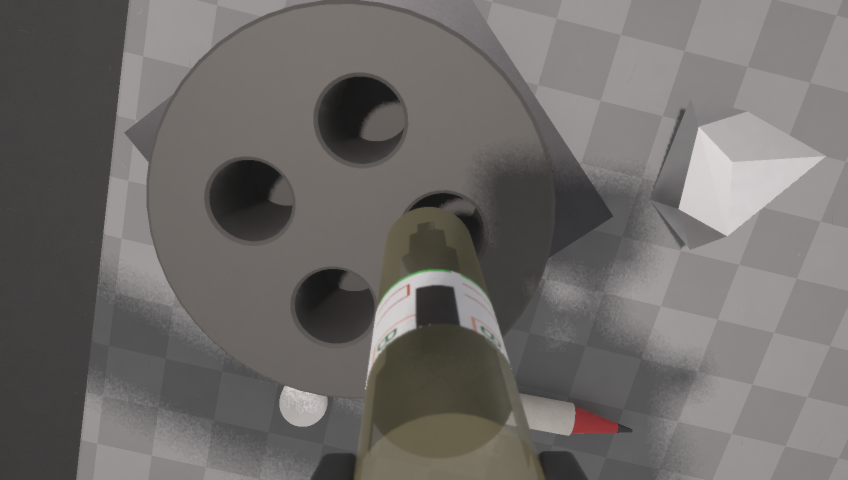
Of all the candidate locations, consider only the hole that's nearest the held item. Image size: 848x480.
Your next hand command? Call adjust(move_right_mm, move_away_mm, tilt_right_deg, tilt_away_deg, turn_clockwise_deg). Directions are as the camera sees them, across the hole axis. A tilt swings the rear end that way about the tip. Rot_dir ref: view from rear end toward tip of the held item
adjust(4.9, 0.8, -2, 0, 0)
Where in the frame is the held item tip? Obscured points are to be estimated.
[428, 248]
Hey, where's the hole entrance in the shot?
[443, 234]
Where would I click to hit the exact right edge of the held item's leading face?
[467, 249]
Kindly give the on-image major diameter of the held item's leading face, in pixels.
79
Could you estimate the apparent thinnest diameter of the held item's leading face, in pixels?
75
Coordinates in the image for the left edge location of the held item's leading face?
[389, 248]
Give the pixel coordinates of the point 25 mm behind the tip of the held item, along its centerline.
[430, 273]
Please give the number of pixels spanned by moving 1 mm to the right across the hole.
2.8
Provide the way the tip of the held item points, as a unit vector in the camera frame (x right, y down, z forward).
[-0.02, -0.28, 0.96]
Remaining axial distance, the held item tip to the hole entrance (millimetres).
20 mm
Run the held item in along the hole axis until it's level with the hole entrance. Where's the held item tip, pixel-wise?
[429, 232]
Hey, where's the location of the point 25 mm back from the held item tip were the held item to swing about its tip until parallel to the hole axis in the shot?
[427, 273]
